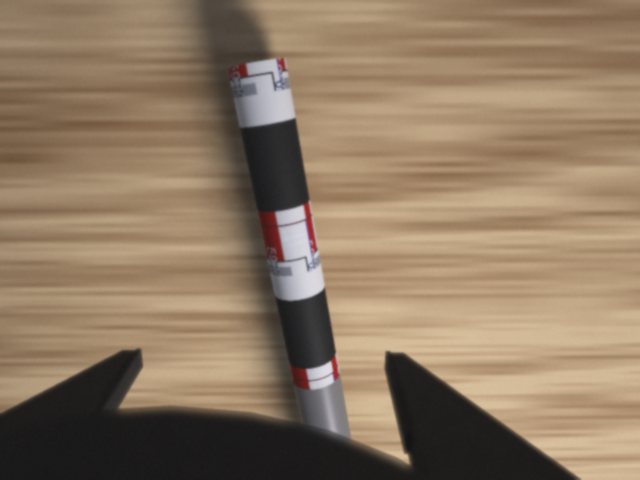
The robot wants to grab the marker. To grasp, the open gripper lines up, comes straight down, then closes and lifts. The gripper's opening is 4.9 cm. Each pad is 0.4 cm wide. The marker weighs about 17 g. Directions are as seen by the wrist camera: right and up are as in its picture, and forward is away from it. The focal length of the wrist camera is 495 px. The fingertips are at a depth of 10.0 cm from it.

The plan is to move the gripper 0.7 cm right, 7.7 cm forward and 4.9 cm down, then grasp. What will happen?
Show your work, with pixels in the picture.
Open fingertips: [239, 442] and [376, 443]
Their height above the table: 0.6 cm
Way in: clear.
The fingers overlap it by 1.0 cm from their tips.
Width at the pads: 1.6 cm
Once gripped, the pads press on it about 5° from head-on.
Weight: about 17 g
Center of mass: [300, 295], 5.9 cm horizontally from the middle of where it's gripped
The pads can hold that.
Answer: It's held firmly, and lifts cleanly.
